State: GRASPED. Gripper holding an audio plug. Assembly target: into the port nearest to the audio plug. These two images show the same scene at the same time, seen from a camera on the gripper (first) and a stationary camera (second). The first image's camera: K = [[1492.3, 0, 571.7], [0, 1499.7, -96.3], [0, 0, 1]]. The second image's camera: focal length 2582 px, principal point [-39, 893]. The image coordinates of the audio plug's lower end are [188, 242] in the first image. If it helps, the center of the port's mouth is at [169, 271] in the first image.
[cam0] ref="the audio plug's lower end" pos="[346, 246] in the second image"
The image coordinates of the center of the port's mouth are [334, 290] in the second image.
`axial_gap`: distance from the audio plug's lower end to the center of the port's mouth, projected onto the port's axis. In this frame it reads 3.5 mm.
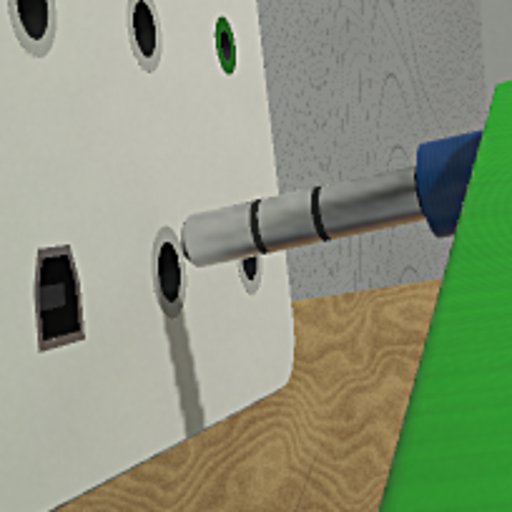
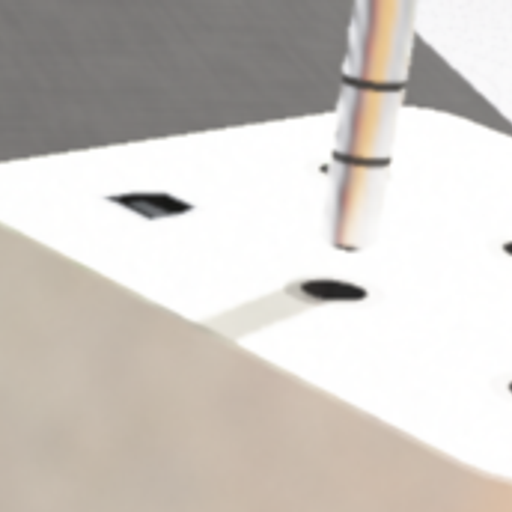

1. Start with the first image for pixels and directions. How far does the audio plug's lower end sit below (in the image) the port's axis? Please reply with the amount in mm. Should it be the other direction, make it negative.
-3.0
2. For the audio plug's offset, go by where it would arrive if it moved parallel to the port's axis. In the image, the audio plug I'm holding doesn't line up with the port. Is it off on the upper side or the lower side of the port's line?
upper
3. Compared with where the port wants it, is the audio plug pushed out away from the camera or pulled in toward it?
Pulled in
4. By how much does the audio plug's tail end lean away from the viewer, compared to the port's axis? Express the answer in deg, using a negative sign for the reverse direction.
-2.3
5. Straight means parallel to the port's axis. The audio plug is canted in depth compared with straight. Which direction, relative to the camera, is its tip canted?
Away from the camera
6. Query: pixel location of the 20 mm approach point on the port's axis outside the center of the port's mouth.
[331, 246]
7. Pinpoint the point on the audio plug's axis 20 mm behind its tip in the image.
[349, 208]
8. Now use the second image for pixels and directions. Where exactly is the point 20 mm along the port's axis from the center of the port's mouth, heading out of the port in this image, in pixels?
[363, 97]
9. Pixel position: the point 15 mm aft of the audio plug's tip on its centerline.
[370, 100]
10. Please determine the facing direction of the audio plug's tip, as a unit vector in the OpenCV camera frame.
[-0.09, 0.87, 0.49]
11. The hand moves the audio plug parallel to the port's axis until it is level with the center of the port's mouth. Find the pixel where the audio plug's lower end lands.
[341, 279]
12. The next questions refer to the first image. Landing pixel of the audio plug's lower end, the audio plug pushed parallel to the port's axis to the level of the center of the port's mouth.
[159, 247]
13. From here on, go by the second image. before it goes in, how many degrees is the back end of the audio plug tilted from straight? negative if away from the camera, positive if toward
-3.8°
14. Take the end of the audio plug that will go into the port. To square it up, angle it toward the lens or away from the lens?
Away from the lens
